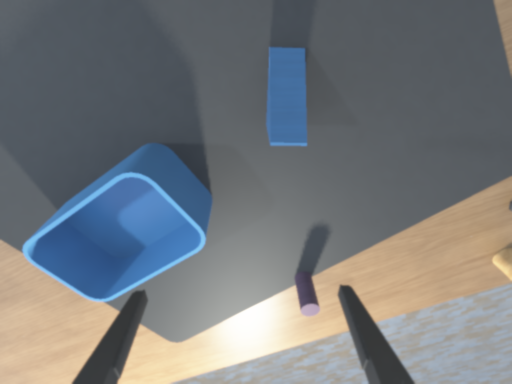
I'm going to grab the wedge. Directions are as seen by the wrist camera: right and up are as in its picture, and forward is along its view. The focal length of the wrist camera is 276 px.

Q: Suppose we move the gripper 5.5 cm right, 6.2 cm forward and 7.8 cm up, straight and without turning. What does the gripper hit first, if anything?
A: Nothing

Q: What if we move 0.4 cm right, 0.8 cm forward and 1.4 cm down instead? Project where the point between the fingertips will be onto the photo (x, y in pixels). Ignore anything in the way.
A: (255, 321)

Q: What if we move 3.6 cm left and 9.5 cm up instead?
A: (143, 28)

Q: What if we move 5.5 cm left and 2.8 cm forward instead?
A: (126, 270)

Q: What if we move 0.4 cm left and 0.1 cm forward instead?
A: (233, 291)
